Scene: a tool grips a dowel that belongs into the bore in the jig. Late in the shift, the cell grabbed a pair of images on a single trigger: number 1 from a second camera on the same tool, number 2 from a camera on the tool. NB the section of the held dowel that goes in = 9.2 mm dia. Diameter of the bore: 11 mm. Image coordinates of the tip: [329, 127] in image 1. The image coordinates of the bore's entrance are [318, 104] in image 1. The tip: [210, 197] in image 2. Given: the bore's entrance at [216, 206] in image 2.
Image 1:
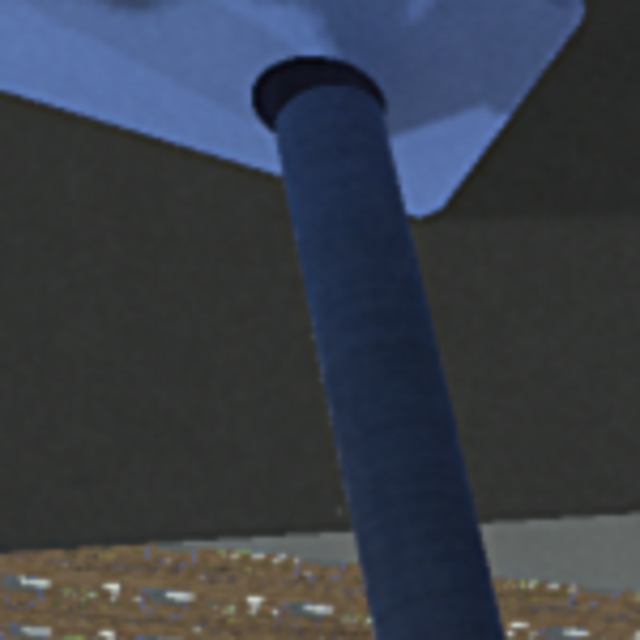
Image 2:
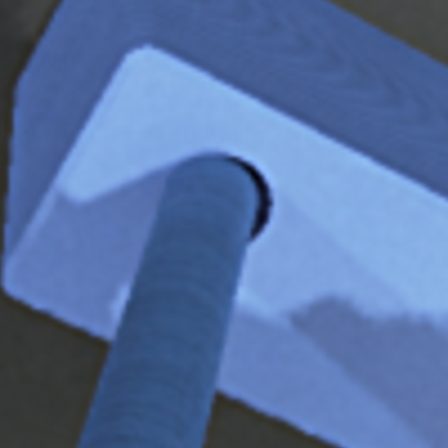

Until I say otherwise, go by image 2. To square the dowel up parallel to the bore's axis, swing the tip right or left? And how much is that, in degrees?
12 degrees left

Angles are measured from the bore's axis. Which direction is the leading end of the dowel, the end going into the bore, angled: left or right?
right

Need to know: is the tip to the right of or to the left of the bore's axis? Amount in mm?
0 mm

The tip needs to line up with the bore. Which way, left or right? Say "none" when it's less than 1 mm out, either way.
none

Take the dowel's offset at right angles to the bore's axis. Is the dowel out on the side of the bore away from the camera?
No

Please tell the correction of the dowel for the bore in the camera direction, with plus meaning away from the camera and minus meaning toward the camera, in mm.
+2 mm
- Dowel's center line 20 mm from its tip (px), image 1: [373, 328]
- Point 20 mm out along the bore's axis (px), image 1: [310, 317]
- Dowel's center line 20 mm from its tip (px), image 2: [179, 306]
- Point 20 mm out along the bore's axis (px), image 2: [233, 309]
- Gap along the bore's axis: 1 mm
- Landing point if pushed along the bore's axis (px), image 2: [209, 192]
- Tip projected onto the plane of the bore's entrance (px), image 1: [330, 116]
